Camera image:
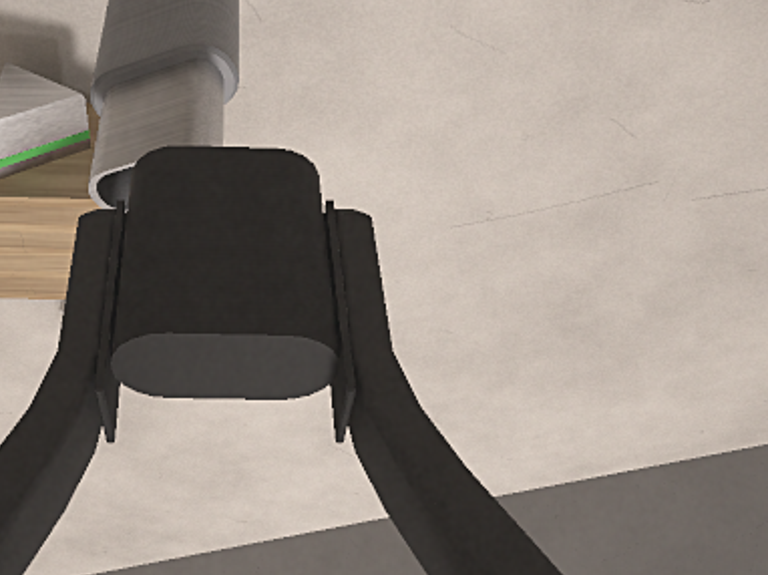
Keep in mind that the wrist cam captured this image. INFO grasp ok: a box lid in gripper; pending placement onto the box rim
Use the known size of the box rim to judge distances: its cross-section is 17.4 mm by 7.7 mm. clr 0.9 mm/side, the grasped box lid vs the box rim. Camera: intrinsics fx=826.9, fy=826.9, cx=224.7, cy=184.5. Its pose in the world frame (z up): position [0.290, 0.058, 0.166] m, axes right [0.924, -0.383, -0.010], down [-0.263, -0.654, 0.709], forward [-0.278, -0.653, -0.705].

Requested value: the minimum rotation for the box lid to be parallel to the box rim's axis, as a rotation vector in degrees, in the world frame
[-2, 0, 0]

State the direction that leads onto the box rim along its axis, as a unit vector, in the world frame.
[0.00, 0.00, -1.00]

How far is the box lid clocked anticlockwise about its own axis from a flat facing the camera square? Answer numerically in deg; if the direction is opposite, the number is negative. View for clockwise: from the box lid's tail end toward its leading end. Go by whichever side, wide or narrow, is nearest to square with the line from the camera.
-2

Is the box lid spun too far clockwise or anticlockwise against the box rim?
clockwise

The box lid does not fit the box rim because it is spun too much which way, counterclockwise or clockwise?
clockwise

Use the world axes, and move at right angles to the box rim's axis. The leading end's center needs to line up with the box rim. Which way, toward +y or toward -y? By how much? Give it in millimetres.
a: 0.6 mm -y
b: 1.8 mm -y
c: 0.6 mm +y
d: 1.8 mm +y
b

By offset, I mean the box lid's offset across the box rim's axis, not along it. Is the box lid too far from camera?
No

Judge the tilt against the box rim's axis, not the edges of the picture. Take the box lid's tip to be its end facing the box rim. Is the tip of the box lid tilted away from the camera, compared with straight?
No

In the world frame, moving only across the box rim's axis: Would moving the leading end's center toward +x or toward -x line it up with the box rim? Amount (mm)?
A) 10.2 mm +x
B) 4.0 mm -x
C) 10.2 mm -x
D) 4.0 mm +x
C

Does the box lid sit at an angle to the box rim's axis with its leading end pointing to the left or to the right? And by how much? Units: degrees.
Left, 1°

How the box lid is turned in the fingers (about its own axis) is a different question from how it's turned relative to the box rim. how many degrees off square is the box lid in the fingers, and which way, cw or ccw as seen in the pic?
2° cw

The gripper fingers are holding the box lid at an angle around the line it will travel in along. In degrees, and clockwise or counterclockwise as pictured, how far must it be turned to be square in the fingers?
2 degrees, counterclockwise

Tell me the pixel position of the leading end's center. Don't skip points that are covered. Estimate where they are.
[225, 181]

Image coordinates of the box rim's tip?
[154, 181]

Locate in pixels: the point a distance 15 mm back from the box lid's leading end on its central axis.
[225, 289]

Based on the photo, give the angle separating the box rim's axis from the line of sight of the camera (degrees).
45°

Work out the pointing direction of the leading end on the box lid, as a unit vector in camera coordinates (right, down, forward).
[0.00, -0.73, 0.68]

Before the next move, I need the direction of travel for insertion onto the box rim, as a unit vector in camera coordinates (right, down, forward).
[0.01, -0.71, 0.70]

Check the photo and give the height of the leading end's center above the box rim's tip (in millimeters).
5.5 mm

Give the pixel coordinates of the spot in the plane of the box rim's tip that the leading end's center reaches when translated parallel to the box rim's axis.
[225, 148]

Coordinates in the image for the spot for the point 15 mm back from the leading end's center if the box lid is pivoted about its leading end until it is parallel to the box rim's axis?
[223, 286]

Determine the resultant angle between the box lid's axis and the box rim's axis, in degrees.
2°
